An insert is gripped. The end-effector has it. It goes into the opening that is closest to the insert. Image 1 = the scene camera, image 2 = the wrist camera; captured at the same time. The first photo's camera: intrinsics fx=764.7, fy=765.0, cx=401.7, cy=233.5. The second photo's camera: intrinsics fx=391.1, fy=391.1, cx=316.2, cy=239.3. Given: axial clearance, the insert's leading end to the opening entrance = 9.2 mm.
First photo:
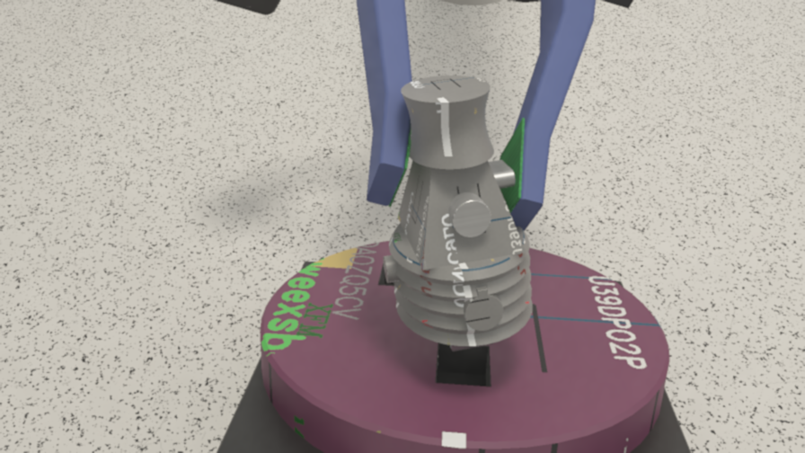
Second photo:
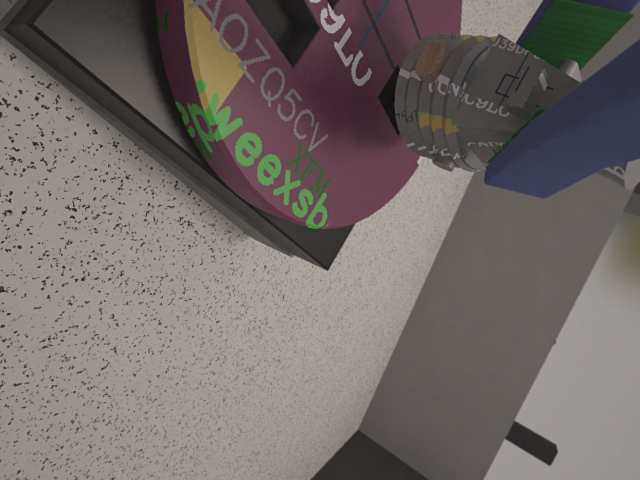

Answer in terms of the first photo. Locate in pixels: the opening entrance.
[463, 363]
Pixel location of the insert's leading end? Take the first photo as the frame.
[465, 332]
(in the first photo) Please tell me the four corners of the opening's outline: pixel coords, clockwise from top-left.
[439, 342], [488, 346], [490, 386], [436, 382]
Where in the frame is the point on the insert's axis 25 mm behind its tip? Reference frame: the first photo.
[459, 263]
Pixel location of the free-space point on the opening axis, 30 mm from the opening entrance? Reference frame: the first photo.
[469, 280]
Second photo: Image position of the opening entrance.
[398, 101]
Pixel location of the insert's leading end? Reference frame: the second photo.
[413, 96]
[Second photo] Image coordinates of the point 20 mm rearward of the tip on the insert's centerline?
[456, 104]
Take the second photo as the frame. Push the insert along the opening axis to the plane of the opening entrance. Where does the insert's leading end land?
[394, 94]
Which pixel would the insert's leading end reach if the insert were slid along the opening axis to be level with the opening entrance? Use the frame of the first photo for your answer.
[463, 356]
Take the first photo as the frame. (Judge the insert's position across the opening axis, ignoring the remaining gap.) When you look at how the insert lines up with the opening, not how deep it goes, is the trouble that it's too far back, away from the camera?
Yes
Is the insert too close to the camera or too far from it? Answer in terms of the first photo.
Too far
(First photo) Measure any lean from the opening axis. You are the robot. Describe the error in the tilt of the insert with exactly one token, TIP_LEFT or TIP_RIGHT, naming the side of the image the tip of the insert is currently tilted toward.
TIP_RIGHT
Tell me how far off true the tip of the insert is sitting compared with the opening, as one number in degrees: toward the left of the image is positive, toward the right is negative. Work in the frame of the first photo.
-8°
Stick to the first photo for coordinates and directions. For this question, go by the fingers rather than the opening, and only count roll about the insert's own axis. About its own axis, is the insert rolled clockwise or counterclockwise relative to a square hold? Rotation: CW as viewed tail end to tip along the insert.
counterclockwise
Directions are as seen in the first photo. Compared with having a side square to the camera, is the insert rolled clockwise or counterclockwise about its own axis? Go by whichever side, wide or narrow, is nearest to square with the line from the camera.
counterclockwise
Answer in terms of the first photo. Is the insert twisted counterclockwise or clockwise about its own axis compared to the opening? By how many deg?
15 degrees counterclockwise
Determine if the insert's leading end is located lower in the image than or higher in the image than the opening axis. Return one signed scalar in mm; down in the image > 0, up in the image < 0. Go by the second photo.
-2.6
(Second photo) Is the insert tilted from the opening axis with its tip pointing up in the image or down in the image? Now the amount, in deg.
6 degrees up
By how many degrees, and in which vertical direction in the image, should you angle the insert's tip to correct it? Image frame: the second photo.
6° down
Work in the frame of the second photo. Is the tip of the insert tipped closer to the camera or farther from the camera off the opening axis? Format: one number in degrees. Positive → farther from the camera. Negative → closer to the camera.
5
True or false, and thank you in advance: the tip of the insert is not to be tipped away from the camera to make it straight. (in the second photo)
True
